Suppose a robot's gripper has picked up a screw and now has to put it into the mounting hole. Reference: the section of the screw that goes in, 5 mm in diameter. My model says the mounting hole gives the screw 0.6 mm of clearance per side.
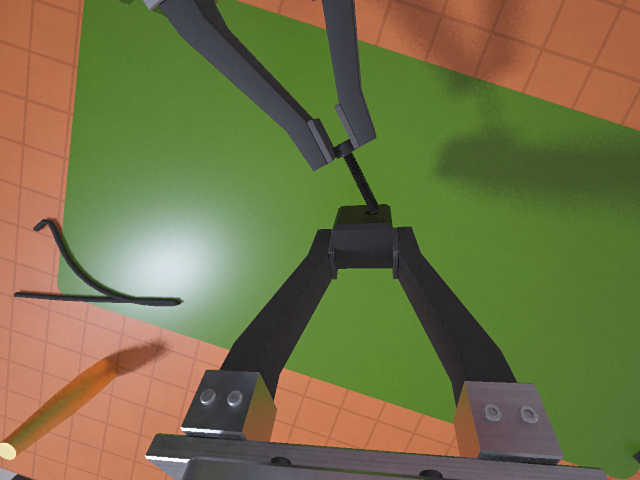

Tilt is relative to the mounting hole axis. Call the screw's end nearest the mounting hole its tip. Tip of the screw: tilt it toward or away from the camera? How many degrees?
Away, 4°
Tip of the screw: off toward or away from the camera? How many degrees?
Toward, 4°
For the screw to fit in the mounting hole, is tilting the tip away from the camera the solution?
Yes
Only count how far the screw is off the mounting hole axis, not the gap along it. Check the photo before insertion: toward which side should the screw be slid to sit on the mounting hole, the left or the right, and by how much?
The left, 1.9 mm
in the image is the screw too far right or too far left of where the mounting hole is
too far right
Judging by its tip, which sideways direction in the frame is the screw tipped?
Right
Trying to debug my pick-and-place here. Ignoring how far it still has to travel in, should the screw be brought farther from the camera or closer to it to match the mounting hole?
Farther
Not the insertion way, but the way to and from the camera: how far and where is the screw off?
3.7 mm too close to the camera
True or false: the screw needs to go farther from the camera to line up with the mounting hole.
True
